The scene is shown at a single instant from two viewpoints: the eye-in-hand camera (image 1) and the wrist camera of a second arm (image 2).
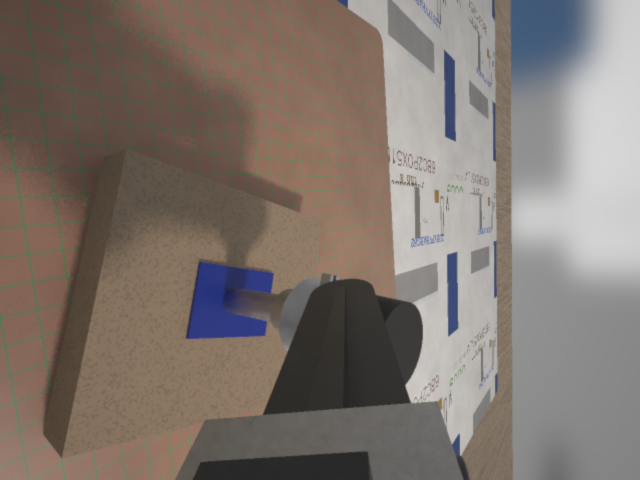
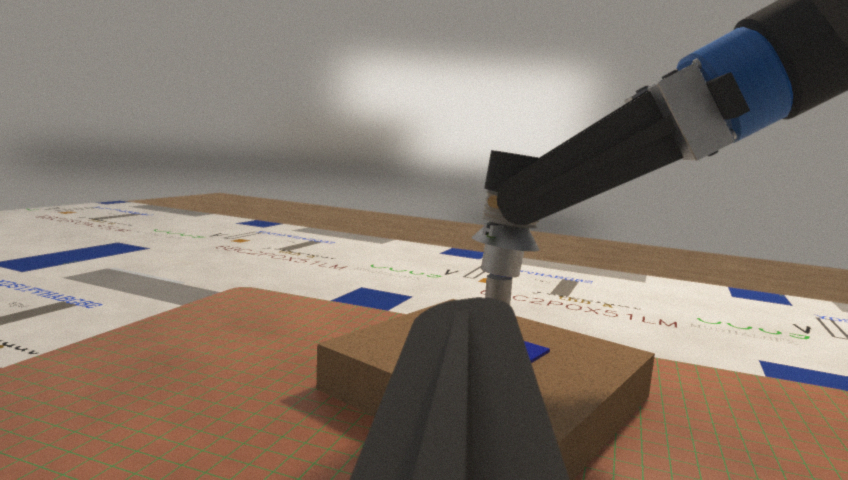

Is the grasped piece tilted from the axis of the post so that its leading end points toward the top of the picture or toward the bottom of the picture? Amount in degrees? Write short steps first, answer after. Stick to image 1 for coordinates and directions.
Leading end at (286, 310)
50 mm back along its center line: (378, 339)
If it were straight, that would be at (384, 328)
The difference has a component of 11.9 px toward the bottom of the picture
At about 2.82 px/mm, that's 11.9 / 2.82 = 4.2 mm
Its tail end leans asin(4.2 / 50) = 5° that way, so its leading end points toward the top of the picture
Answer: Up, 5°
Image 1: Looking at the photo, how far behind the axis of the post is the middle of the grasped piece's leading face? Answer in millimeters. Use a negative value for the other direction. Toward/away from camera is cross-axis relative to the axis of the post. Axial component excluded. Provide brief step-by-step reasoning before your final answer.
Image 1: leading end at (286, 310), post at (283, 309)
Image 2: leading end at (499, 272), post at (499, 276)
Let g be the gap along the axis, d the offset away from image 1's camera, and s the offset downward in image 1
s ≈ -0.1 mm
In image 1 it looks 1.8 mm out along the axis: 0.72 g + 0.69 d = 1.8
In image 2 it looks -0.1 mm across the axis (right is positive): -0.82 d + 0.57 s = -0.1
Solving: g = 2.4 mm, d = 0.1 mm
Answer: 0.1
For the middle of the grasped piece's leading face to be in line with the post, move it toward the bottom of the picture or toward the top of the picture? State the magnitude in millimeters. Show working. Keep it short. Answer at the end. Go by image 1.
Leading end at (286, 310), post at (283, 309)
Gap along the axis ≈ 2.4 mm
Pushed straight on, it lands at (283, 309)
Its miss has a component of 0.1 px toward the top of the picture
Scale that way ≈ 2.2 px/mm
Offset = 0.1 / 2.2 = 0.0 mm
Answer: 0.0 mm
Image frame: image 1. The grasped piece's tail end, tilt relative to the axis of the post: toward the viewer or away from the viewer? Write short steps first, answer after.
Leading end at (286, 310)
50 mm back along its center line: (378, 339)
If it were straight, that would be at (384, 328)
The difference has a component of 3.9 px toward the viewer
At about 1.3 px/mm, that's 3.9 / 1.3 = 3.0 mm
Its tail end leans asin(3.0 / 50) = 3° that way, so its leading end points away from the viewer
Answer: Toward
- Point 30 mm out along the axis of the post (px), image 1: (335, 319)
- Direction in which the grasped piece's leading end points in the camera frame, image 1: [-0.72, -0.07, 0.69]
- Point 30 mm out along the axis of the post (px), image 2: (504, 218)
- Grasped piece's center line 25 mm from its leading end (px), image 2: (509, 224)
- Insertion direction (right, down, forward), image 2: [-0.06, 0.98, 0.18]
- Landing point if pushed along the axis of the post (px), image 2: (499, 276)
